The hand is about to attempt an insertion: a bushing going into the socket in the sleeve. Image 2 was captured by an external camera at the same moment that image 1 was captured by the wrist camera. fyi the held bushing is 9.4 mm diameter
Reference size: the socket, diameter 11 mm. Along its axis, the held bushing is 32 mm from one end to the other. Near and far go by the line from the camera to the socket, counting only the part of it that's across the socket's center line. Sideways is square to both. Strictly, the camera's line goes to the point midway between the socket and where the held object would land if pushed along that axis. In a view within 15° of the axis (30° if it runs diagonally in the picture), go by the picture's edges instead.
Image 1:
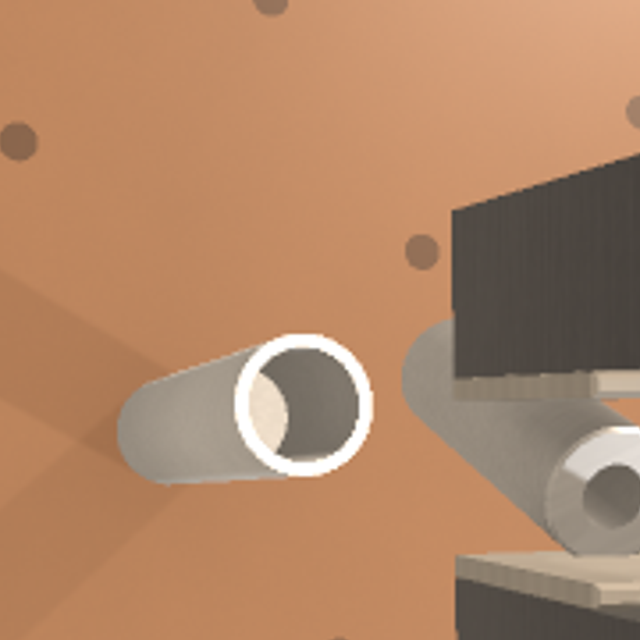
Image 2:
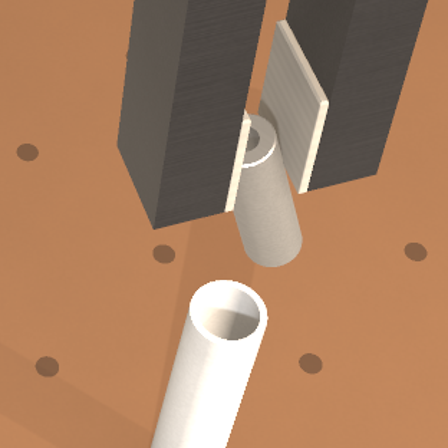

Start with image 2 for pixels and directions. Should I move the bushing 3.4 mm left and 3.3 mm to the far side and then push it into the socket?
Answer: No. Swing the bushing's tail end 15.6° right and 10.2° to the far side, pivoting on its tip. Then make that move, and guide it straight in.
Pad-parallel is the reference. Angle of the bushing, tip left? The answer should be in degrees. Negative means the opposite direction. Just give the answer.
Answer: -15.7
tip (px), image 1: (456, 374)
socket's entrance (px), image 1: (304, 404)
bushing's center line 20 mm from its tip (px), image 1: (548, 445)
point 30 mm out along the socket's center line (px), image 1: (407, 384)
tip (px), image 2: (272, 241)
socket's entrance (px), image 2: (228, 312)
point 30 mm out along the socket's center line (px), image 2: (258, 214)
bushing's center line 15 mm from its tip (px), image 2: (260, 194)
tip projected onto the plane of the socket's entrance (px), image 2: (243, 334)
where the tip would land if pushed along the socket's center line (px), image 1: (351, 395)
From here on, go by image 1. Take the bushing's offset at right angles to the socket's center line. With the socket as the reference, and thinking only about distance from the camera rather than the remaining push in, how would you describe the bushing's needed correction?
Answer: Closer to the camera
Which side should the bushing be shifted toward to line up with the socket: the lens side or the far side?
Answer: the lens side
